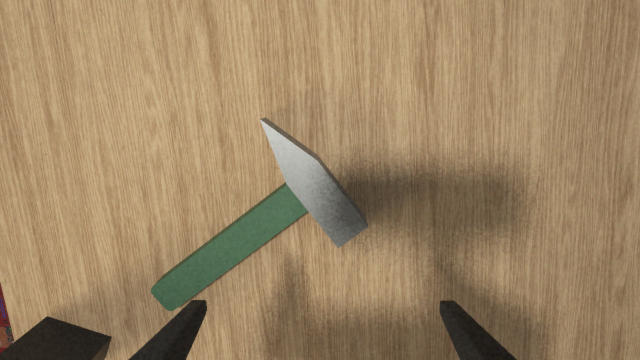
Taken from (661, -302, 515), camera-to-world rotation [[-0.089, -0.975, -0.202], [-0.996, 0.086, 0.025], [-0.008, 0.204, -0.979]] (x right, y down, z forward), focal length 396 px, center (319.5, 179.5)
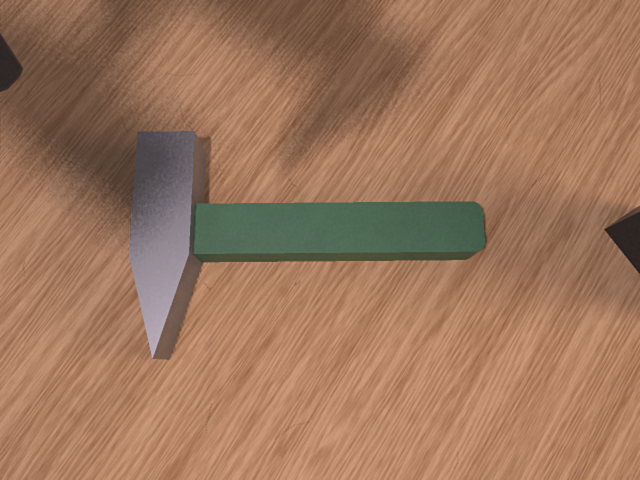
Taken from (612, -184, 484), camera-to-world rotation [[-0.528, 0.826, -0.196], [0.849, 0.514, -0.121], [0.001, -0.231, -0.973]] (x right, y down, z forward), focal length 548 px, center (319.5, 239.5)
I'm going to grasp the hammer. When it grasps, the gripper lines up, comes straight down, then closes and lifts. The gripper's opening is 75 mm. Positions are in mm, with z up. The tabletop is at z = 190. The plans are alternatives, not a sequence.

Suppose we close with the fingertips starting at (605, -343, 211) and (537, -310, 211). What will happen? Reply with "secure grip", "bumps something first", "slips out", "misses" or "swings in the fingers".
slips out

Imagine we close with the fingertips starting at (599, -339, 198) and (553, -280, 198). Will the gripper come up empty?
No

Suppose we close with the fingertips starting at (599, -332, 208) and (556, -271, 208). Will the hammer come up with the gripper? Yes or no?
Yes
